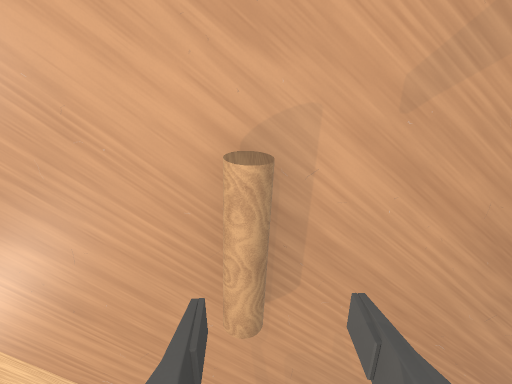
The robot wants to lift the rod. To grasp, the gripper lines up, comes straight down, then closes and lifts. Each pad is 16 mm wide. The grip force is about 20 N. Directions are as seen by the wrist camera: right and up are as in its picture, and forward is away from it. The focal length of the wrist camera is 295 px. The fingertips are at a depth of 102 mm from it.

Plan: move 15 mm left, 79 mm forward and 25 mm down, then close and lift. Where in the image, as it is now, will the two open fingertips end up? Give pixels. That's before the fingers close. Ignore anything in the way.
(204, 301) and (284, 298)

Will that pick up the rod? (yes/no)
yes

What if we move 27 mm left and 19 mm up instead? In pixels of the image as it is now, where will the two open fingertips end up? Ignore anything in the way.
(127, 259) and (270, 255)

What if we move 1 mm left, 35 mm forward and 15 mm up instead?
(216, 250) and (322, 247)

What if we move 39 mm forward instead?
(220, 280) and (323, 277)

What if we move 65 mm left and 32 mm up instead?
(16, 221) and (161, 217)
